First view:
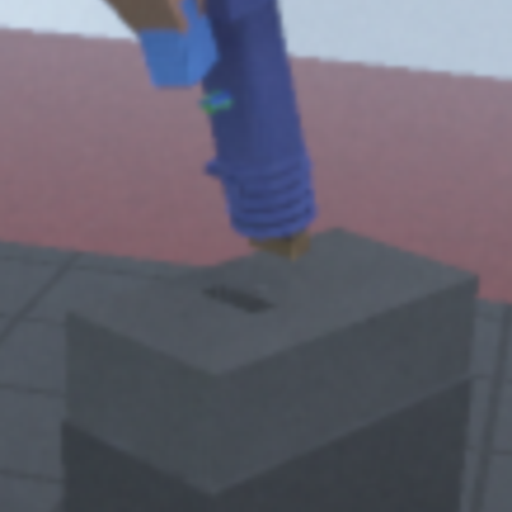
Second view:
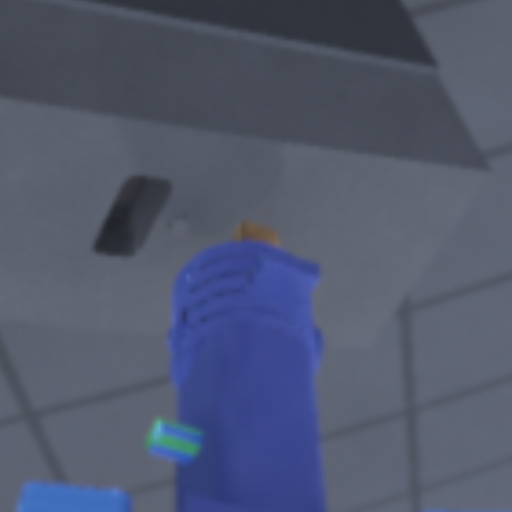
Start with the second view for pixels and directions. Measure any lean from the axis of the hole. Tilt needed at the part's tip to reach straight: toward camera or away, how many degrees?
Toward, 12°
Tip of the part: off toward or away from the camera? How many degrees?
Away, 12°
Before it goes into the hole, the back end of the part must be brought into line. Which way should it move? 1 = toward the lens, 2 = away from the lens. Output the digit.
2
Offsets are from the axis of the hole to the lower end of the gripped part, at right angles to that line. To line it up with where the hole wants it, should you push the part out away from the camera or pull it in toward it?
Pull in
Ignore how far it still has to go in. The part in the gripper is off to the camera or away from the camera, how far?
Away from the camera, 5.1 mm.
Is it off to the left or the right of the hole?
right
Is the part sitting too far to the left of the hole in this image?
No
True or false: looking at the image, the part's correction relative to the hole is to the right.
False
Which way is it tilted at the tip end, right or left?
right
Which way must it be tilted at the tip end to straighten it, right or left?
left
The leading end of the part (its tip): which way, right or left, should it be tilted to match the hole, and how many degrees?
Left, 11°
